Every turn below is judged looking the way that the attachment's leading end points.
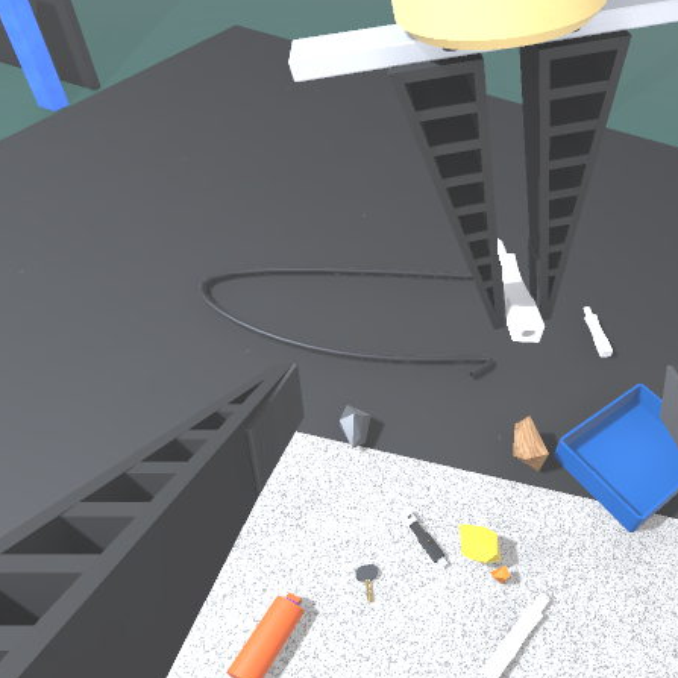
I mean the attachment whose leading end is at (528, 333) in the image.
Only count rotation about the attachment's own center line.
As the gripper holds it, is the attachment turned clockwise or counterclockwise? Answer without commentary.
Counterclockwise
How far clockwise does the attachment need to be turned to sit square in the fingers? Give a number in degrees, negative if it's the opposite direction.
+18
